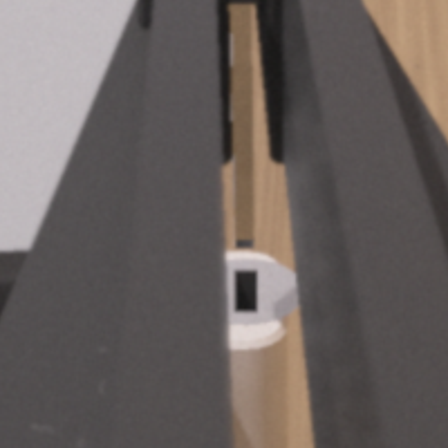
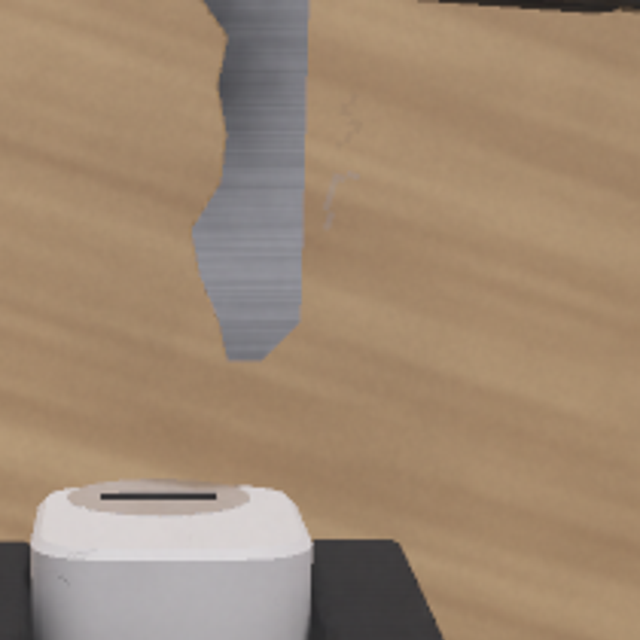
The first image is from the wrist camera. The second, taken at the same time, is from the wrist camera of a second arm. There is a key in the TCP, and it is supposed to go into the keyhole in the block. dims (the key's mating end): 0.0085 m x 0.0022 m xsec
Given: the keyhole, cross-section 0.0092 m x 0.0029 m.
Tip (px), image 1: (244, 242)
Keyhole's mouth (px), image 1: (245, 290)
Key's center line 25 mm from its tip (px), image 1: (240, 47)
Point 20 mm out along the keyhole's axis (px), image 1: (243, 146)
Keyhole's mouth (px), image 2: (158, 497)
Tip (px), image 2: (242, 359)
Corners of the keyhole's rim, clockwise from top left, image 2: (101, 493), (215, 493), (217, 500), (100, 501)
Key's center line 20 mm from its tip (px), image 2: (247, 87)
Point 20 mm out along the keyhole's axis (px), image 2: (159, 237)
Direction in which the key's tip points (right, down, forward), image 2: [0.00, 0.95, 0.32]
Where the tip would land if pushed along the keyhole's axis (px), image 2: (240, 496)
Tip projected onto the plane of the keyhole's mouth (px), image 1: (245, 321)
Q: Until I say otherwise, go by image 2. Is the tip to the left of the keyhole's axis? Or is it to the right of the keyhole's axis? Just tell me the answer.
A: Right
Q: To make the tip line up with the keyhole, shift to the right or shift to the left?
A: Left
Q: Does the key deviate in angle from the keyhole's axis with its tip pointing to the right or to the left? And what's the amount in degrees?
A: 0 degrees
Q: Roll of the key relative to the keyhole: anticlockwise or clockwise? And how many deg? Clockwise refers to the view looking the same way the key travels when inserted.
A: Anticlockwise, 2 degrees
